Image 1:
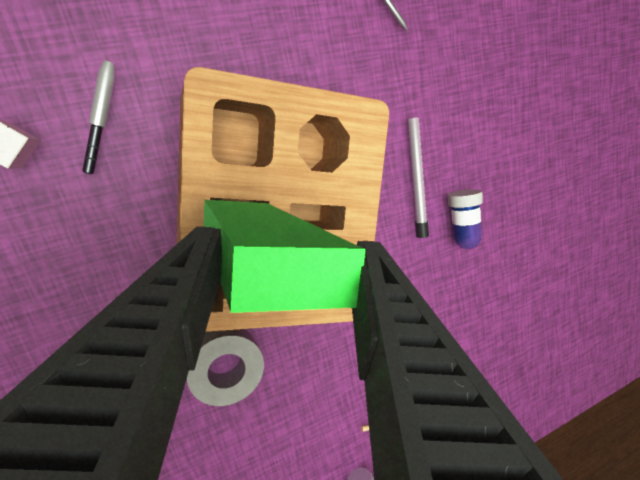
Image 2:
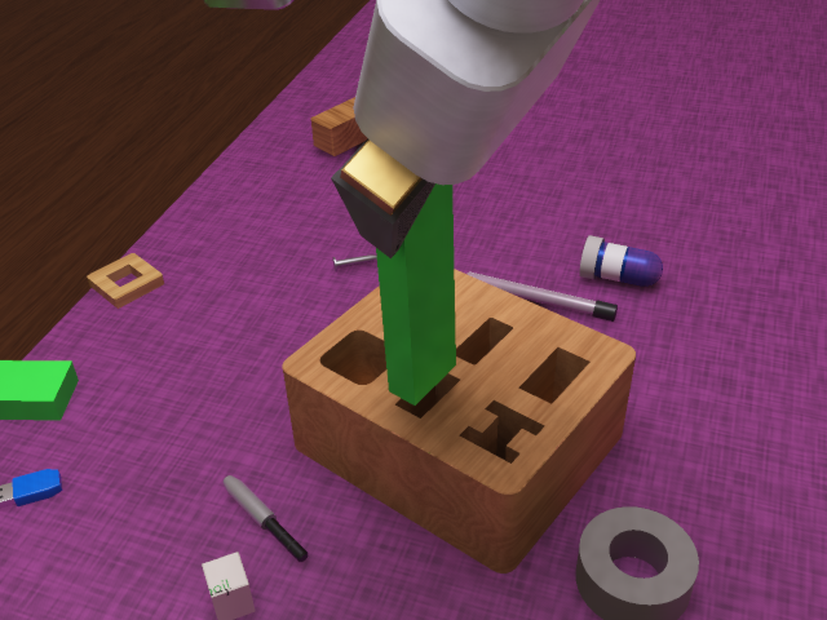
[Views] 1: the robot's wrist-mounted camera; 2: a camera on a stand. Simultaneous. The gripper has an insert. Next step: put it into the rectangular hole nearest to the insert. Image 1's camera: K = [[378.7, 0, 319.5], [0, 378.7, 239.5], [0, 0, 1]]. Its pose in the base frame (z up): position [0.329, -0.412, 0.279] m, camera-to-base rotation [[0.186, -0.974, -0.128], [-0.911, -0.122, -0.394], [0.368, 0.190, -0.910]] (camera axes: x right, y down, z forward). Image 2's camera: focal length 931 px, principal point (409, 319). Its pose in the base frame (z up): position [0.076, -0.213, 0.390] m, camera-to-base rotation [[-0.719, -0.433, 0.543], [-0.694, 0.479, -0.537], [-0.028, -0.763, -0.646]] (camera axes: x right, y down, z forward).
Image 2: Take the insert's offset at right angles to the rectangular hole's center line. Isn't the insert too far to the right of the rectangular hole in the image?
No
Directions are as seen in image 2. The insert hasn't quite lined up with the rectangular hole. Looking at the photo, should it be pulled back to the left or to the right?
It should be pulled back to the right.
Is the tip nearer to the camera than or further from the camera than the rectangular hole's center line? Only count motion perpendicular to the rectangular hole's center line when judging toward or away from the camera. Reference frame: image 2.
Nearer
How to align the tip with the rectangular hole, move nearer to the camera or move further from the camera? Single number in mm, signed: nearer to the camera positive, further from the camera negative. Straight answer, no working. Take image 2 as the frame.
-3.3
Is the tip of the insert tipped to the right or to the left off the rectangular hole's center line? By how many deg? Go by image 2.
1° right
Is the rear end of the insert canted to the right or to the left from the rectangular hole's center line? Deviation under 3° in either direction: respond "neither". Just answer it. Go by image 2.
neither
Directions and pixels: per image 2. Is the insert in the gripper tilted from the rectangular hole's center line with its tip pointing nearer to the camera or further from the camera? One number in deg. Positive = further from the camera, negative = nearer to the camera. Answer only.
1
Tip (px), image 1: (236, 216)
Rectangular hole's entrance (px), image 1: (239, 213)
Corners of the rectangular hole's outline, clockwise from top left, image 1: (209, 197), (269, 201), (267, 228), (208, 226)
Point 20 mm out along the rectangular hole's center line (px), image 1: (246, 218)
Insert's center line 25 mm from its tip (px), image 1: (243, 223)
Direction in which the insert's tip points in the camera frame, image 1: [-0.34, -0.19, 0.92]
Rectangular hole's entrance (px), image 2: (428, 392)
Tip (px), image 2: (422, 378)
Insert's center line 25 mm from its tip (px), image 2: (420, 340)
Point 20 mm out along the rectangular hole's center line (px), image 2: (427, 362)
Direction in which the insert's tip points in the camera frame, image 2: [0.05, 0.75, 0.66]
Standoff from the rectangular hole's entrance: 12.8 mm
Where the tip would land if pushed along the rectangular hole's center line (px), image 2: (423, 396)
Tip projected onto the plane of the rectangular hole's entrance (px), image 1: (232, 213)
